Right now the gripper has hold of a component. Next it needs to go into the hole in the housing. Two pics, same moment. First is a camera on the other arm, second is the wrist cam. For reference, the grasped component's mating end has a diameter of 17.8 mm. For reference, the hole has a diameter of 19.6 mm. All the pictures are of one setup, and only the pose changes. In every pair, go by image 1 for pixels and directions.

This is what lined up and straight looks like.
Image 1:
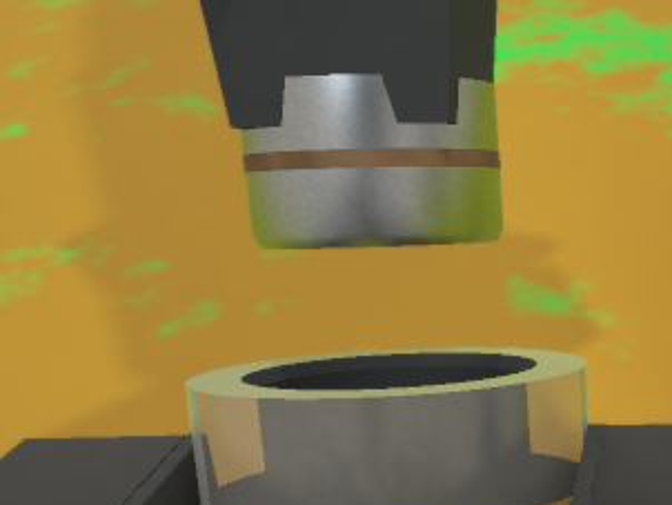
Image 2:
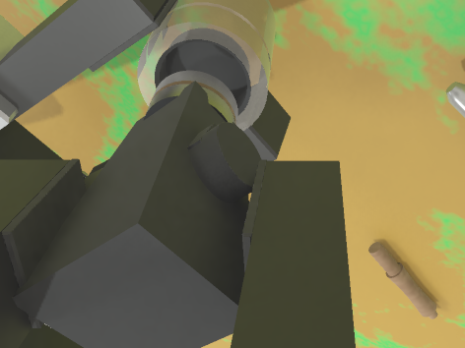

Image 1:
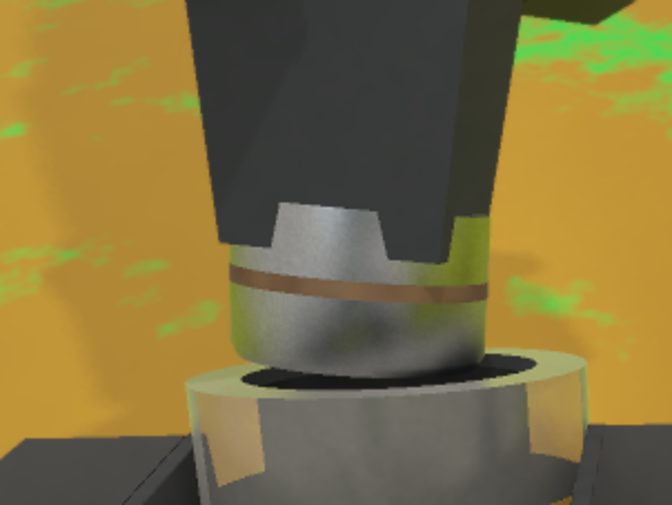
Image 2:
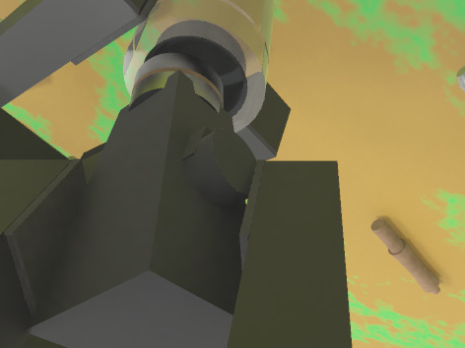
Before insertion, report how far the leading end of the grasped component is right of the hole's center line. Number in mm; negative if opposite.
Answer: -2

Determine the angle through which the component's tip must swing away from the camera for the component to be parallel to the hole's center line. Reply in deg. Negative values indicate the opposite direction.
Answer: -2

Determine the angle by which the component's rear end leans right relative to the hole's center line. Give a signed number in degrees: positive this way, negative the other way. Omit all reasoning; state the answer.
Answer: +6

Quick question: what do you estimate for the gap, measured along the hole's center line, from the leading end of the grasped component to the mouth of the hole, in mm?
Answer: 1 mm

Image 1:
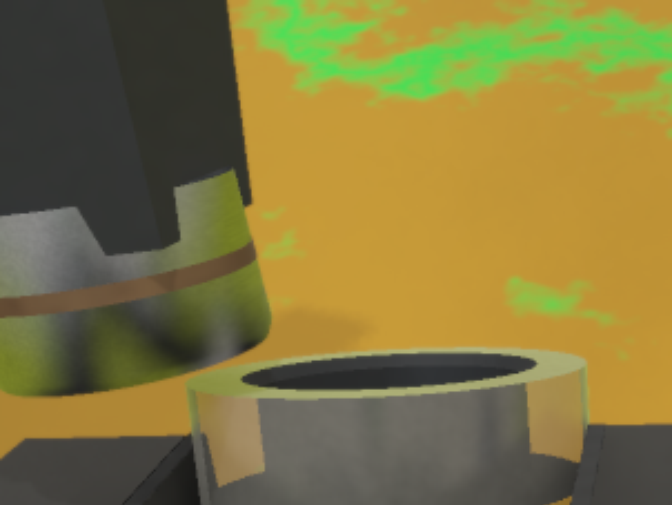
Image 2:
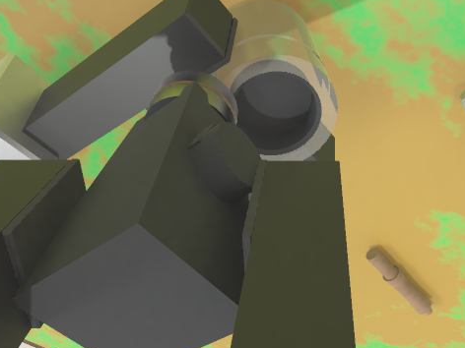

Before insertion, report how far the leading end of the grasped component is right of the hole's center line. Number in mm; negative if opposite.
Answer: -17

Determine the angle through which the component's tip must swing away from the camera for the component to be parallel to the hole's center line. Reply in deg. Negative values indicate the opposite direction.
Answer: -7

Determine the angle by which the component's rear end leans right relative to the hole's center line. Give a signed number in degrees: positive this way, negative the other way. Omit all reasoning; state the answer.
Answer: -8

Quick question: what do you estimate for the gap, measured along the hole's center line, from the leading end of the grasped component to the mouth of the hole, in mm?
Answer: 3 mm

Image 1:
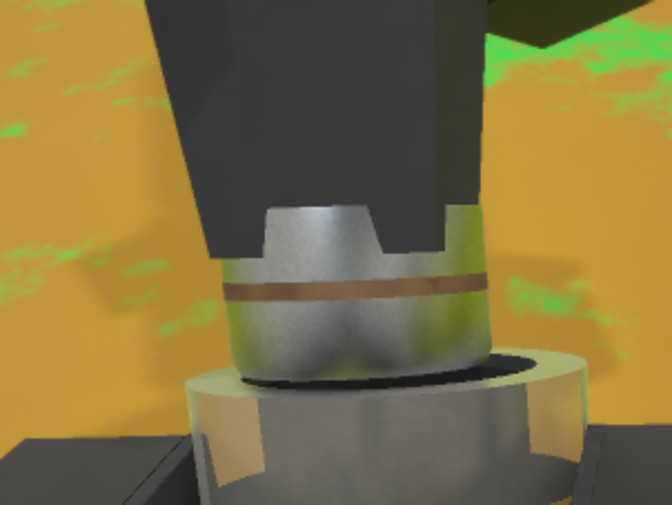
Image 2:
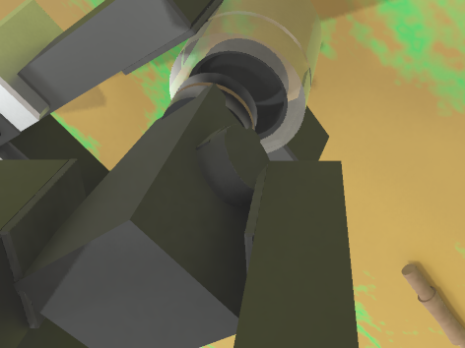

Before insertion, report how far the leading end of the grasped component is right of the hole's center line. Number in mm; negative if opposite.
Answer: -2

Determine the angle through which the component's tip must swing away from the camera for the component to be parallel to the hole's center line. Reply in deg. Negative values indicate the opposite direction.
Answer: +1

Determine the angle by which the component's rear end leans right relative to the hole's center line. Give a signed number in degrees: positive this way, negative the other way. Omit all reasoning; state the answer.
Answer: 0

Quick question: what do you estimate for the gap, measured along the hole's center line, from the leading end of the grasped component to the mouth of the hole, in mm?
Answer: 1 mm
